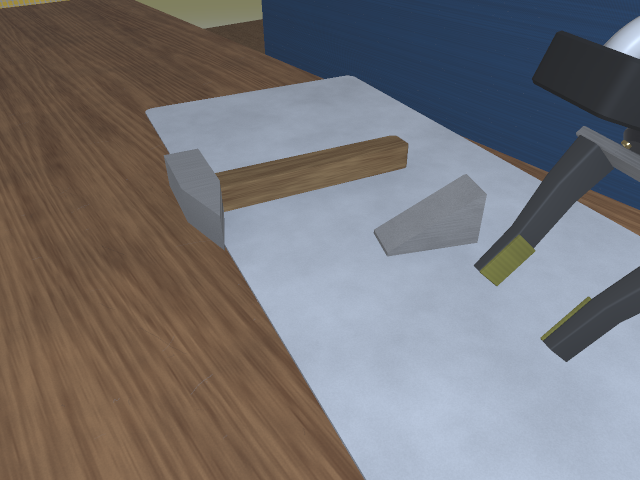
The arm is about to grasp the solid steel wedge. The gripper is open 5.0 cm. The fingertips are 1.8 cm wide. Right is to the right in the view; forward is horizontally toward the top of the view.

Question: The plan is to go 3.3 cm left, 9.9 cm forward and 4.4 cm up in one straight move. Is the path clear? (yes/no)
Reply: yes
